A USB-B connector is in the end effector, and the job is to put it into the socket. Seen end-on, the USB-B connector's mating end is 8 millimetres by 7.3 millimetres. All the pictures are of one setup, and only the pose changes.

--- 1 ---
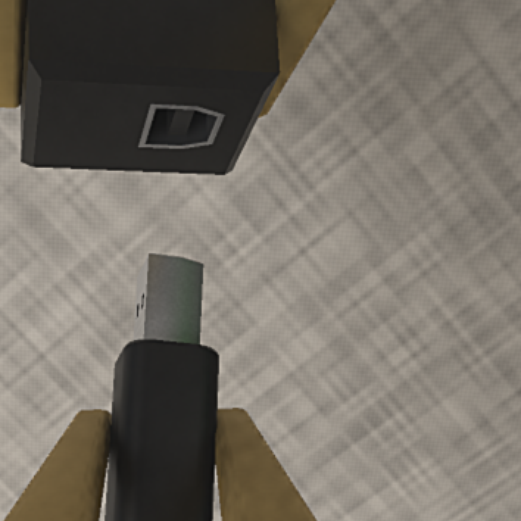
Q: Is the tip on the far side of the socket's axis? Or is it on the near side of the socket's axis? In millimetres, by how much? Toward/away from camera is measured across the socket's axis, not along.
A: Far side, 13 mm
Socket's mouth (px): (181, 127)
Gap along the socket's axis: 12 mm

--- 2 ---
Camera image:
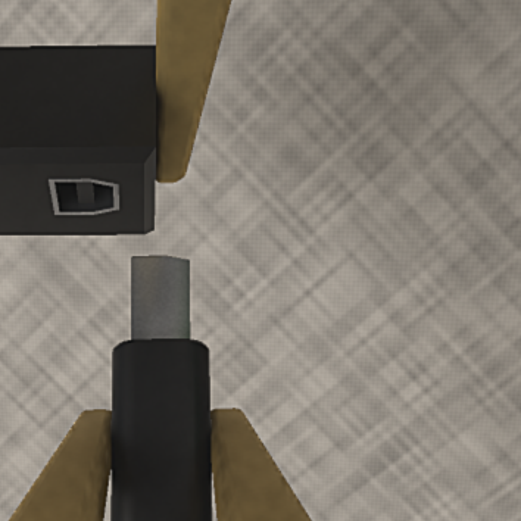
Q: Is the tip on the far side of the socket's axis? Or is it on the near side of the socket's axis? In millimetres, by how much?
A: Near side, 1 mm
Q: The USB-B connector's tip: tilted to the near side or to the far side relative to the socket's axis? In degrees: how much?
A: 0°
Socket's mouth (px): (85, 197)
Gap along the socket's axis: 10 mm

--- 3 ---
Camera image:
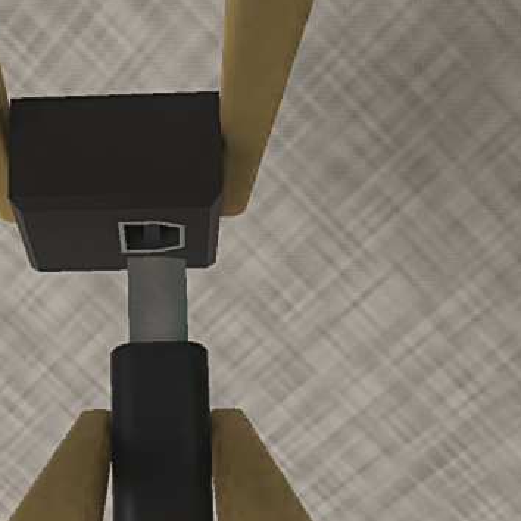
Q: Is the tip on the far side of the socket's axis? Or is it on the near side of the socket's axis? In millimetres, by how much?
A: Near side, 8 mm
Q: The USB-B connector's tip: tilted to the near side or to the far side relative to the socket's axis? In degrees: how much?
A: Near side, 1°
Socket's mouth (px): (152, 237)
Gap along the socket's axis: 8 mm

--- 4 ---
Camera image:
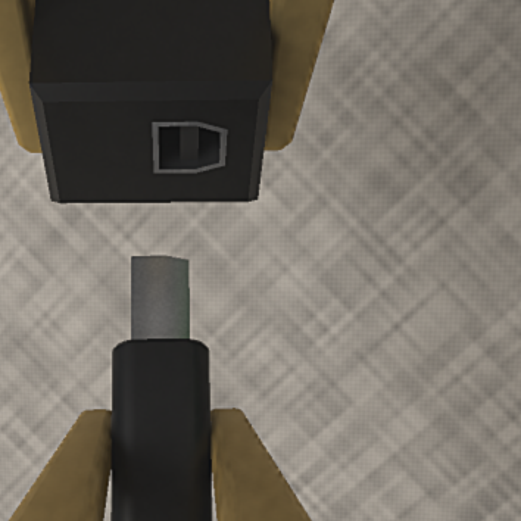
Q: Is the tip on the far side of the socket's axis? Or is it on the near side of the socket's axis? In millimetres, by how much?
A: Far side, 12 mm
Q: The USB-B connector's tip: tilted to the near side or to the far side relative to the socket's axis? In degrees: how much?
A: Near side, 8°
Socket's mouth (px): (189, 148)
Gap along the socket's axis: 10 mm
